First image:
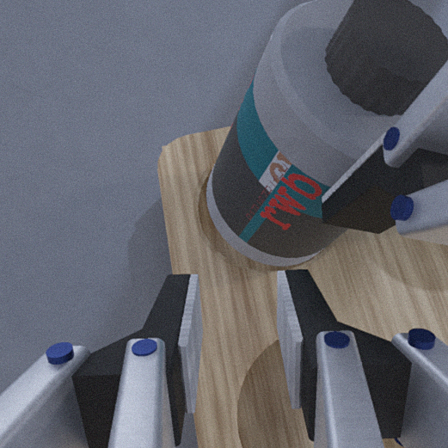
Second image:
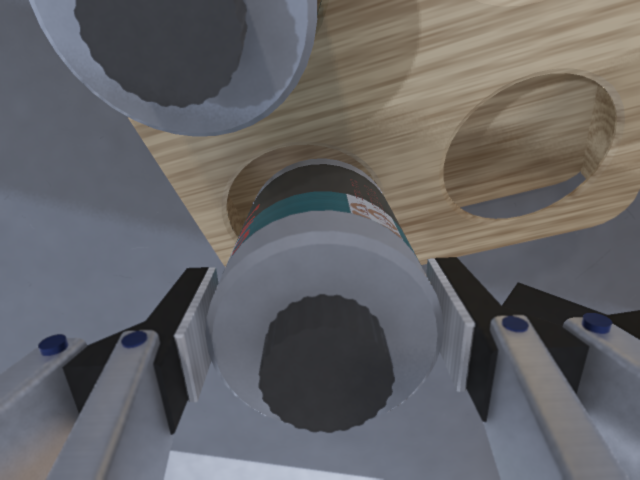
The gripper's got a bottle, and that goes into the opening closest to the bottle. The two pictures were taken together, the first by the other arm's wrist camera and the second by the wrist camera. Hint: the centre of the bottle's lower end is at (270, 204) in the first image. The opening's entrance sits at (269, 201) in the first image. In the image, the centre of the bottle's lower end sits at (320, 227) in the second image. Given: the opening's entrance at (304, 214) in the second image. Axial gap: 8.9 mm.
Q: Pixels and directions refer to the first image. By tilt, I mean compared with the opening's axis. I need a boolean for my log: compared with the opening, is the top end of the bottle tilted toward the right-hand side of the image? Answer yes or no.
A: yes

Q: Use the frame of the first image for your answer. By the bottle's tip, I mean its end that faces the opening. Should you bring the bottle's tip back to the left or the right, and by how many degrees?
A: The right, 20°

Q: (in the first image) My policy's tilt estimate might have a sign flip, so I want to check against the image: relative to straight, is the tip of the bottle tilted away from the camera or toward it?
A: The tip is tilted toward the camera.

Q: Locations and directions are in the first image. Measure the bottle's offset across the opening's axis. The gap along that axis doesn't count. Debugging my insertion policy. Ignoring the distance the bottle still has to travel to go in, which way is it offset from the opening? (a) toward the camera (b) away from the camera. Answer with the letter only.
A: a

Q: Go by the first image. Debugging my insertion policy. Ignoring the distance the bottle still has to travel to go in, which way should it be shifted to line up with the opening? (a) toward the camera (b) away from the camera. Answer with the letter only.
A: b
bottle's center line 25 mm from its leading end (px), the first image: (295, 173)
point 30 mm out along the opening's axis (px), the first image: (270, 164)
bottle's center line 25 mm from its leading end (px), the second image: (321, 253)
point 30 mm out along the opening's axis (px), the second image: (306, 267)
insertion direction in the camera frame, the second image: [-0.05, -0.68, 0.73]
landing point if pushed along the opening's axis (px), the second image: (319, 212)
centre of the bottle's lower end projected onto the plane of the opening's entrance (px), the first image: (270, 214)
